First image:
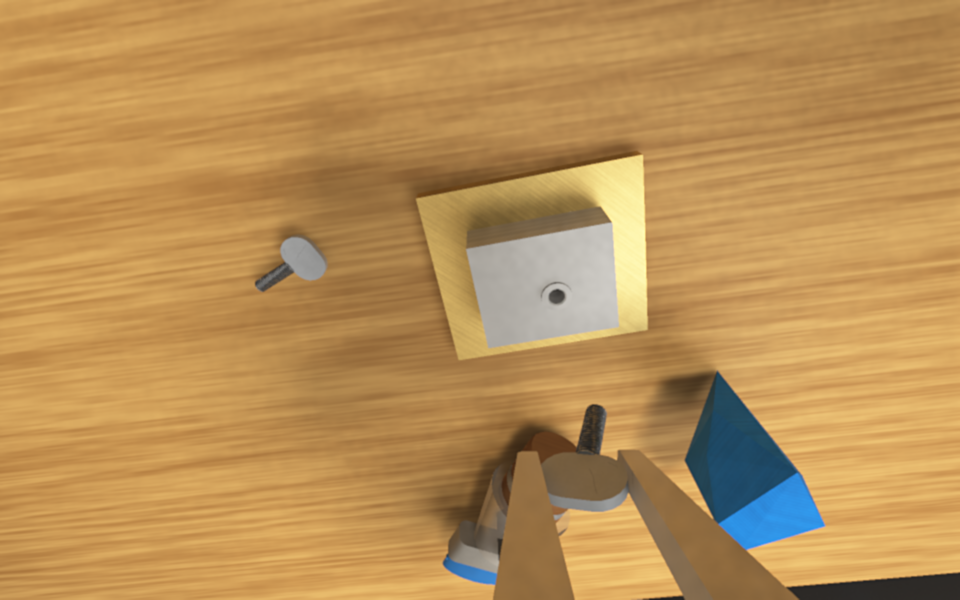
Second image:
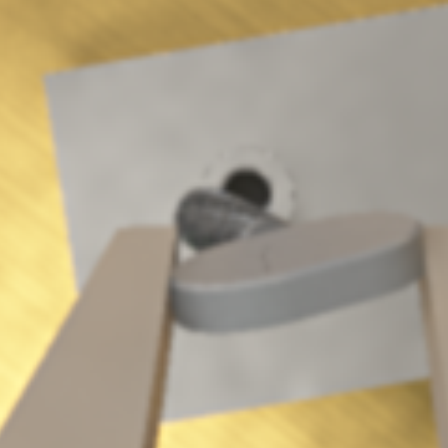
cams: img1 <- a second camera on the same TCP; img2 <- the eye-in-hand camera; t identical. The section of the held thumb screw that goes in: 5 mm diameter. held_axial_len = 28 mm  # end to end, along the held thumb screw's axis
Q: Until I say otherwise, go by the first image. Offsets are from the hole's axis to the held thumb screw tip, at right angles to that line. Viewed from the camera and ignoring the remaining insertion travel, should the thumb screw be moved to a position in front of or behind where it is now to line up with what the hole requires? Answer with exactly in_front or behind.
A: in_front
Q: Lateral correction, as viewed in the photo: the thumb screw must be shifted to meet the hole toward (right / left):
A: Left
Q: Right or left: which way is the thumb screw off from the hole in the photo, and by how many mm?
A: Right, 0.9 mm
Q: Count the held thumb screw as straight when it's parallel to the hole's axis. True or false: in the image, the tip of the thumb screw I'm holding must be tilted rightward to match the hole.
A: False
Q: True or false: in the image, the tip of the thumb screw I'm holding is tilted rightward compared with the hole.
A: True
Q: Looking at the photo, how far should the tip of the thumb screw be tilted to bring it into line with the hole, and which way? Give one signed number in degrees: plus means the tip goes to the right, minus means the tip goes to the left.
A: -18°
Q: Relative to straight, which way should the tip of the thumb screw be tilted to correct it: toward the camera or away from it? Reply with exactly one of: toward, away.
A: toward
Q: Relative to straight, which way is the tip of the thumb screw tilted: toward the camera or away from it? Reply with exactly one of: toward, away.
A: away
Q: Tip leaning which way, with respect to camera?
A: Away from the camera.
